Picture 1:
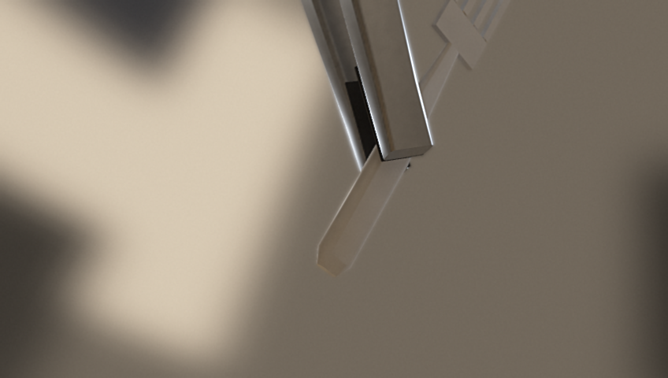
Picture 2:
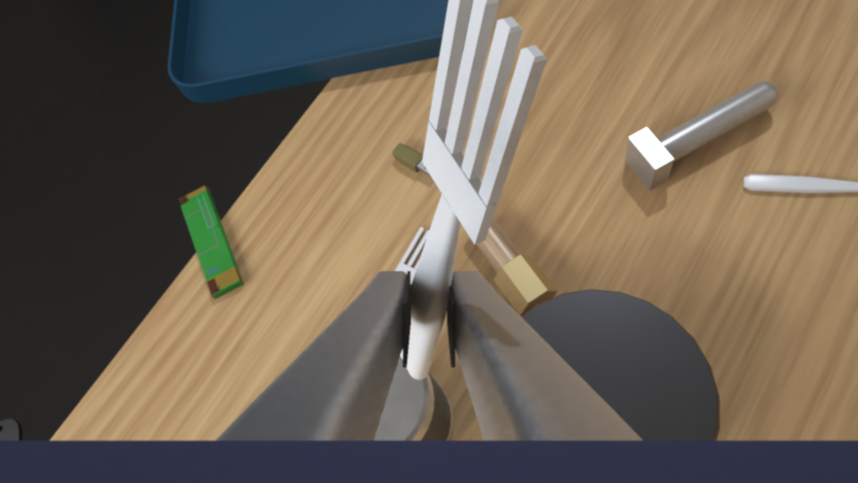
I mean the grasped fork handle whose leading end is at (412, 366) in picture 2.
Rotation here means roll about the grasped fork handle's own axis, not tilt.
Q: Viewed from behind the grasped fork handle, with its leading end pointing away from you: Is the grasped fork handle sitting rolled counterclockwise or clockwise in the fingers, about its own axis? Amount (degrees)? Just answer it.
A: Counterclockwise, 28°
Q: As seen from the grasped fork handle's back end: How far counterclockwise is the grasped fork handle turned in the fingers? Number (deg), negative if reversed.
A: 28
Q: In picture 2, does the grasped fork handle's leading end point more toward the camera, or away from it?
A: Away
